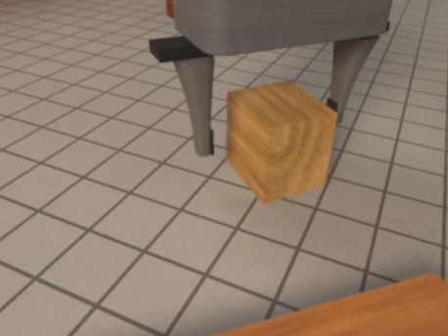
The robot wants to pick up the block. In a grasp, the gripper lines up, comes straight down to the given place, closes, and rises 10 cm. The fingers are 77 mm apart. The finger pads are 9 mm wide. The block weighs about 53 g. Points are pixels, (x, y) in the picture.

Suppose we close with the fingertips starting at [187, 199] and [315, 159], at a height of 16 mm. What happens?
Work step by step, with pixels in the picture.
Way in: a finger hits the block at [317, 108].
Answer: A finger hits the block on the way in.
